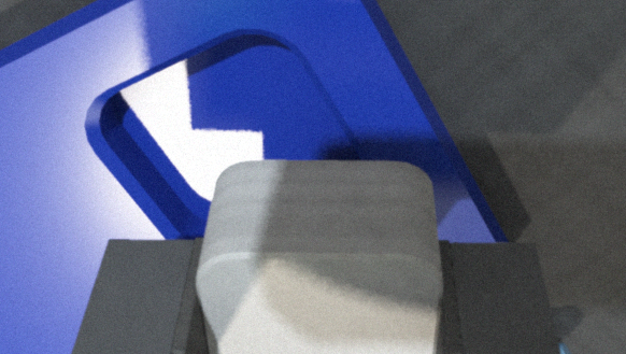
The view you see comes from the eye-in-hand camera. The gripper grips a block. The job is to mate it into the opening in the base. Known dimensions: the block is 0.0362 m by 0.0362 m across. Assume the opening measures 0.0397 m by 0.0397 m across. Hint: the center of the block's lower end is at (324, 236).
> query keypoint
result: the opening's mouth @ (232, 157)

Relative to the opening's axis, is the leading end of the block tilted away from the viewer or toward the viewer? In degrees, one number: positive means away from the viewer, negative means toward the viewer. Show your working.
If it were straight, the block would be seen about 41° from end-on
It's seen about 46° from end-on
Its back end leans 46 - 41 = 5° away from the viewer, so its leading end points toward the viewer
Final answer: -5

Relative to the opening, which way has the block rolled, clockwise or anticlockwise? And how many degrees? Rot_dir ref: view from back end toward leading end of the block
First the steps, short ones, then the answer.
Across its leading end, its midline runs from (224, 235) to (425, 237)
Matched to the opening, that would run from (239, 268) to (415, 203)
So it's rolled about 28° clockwise
Final answer: 28° clockwise

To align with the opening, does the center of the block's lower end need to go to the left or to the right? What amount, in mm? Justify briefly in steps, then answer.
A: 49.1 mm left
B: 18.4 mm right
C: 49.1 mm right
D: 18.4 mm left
Leading end at (324, 236), opening at (232, 157)
Gap along the axis ≈ 11.0 mm
Pushed straight in, it lands at (327, 197)
Its miss has a component of 100.6 px to the right
Scale that way ≈ 5.48 px/mm
Offset = 100.6 / 5.48 = 18.4 mm
Final answer: D

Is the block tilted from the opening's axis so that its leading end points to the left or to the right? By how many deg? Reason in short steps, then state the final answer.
Leading end at (324, 236)
20 mm back along its center line: (320, 331)
If it were straight, that would be at (318, 322)
The difference has a component of 4.0 px to the right
At about 6.46 px/mm, that's 4.0 / 6.46 = 0.6 mm
Its back end leans asin(0.6 / 20) = 2° that way, so its leading end points to the left
Final answer: 2° left

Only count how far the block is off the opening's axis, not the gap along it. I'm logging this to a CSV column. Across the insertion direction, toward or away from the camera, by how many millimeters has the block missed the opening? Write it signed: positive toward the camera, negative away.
-5.9

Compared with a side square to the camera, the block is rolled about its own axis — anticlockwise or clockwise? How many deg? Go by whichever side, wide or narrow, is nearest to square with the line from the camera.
2° anticlockwise

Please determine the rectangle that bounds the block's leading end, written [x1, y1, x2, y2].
[215, 159, 431, 303]

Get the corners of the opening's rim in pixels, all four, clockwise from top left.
(76, 115), (271, 23), (379, 195), (199, 267)

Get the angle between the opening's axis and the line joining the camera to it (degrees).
36
